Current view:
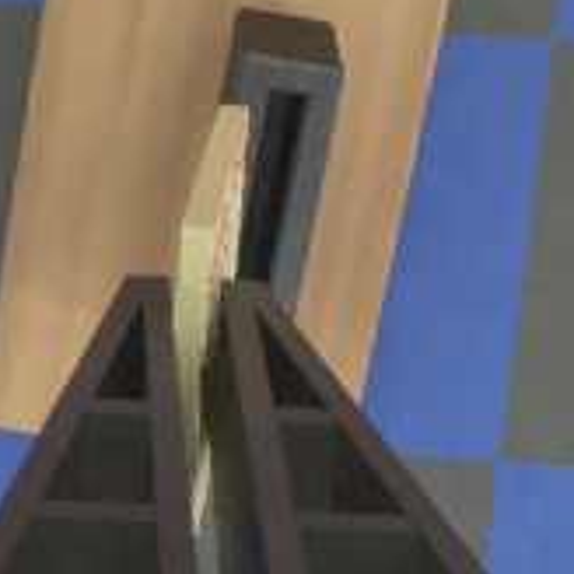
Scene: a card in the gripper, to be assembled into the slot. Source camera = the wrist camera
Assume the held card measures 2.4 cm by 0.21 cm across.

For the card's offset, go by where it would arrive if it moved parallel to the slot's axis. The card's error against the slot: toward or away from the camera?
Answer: Toward

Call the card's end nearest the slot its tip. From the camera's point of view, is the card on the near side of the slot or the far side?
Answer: The near side.

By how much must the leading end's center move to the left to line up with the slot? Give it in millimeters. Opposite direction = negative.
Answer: -2.7

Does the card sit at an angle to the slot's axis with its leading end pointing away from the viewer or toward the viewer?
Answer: Away

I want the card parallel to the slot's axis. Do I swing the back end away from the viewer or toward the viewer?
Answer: Away

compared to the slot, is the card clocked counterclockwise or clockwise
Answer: counterclockwise

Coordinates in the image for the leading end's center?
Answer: [222, 258]

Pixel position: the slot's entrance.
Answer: [257, 245]

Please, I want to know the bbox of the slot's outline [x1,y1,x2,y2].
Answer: [211, 92, 306, 392]

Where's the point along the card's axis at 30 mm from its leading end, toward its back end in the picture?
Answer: [186, 398]

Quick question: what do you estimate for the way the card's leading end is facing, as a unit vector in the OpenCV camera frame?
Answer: [0.07, -0.29, 0.96]

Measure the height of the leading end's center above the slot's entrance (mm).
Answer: 4.5 mm

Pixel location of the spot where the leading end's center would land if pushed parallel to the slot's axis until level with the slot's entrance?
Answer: [221, 237]
